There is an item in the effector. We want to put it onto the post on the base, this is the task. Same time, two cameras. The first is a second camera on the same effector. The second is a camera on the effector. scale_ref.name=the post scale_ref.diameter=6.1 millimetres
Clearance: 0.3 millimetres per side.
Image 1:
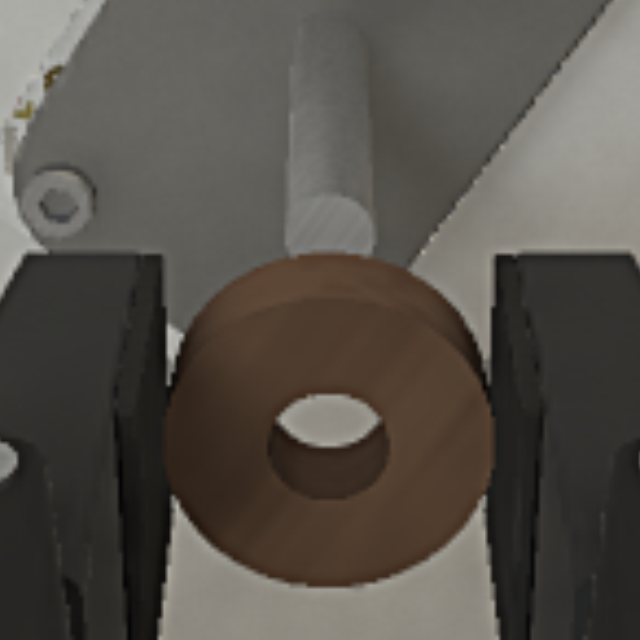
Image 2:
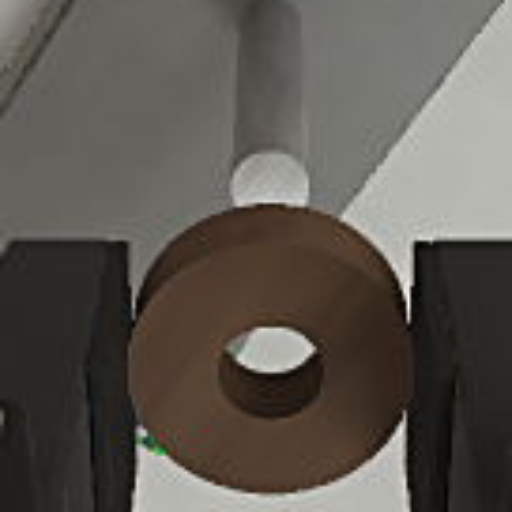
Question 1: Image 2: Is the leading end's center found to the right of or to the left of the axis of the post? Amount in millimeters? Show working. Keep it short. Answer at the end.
Leading end at x=270, y=328, post at x=270, y=188
Gap along the axis ≈ 23.2 mm
Pushed straight on, it lands at x=270, y=190
Its miss has a component of 0.9 px right
Scale that way ≈ 12.92 px/mm
Offset = 0.9 / 12.92 = 0.1 mm
So: Right, 0.1 mm
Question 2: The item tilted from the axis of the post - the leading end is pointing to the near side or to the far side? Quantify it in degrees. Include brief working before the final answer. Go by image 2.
If it were straight, the item would be seen about 27° from end-on
It's seen about 28° from end-on
Its tail end leans 28 - 27 = 1° to the far side, so its leading end points to the near side
So: Near side, 1°
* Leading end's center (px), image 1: x=328, y=396
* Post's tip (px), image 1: x=329, y=236
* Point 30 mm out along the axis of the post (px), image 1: x=330, y=457
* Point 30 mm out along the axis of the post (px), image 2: x=269, y=375
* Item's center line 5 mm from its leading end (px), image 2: x=270, y=364
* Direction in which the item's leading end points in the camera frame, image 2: [0.00, -0.51, 0.86]
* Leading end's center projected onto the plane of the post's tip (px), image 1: x=328, y=233
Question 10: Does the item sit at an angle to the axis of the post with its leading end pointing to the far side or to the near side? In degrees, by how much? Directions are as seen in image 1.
0°
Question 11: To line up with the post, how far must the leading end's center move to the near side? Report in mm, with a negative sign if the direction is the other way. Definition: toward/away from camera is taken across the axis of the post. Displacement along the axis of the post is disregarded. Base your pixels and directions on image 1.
-0.2
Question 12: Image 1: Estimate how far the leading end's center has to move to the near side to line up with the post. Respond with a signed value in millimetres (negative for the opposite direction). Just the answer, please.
-0.2
